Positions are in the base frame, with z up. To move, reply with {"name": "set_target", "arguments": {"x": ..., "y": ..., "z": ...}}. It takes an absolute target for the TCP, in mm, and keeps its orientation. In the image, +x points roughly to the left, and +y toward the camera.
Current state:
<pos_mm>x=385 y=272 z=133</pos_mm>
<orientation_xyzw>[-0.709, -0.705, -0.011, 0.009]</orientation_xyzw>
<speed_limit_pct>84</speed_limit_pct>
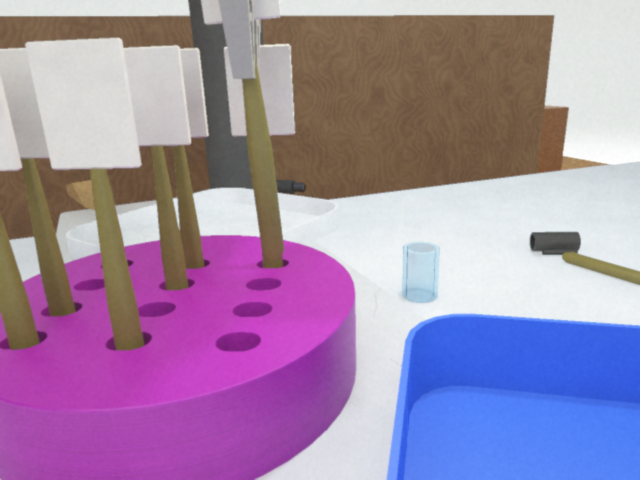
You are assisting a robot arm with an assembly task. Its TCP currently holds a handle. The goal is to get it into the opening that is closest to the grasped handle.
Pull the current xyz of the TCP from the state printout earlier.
x=385 y=272 z=133
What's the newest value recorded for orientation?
[-0.709, -0.705, -0.011, 0.009]
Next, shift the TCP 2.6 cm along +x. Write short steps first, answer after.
Now at x=385 y=272 z=133
Move by x=26 y=0 z=0
x: 385 + 26 = 411
y: 272 + 0 = 272
z: 133 + 0 = 133
Final answer: {"name": "set_target", "arguments": {"x": 411, "y": 272, "z": 133}}
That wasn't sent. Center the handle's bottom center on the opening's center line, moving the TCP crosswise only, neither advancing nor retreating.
{"name": "set_target", "arguments": {"x": 391, "y": 272, "z": 133}}
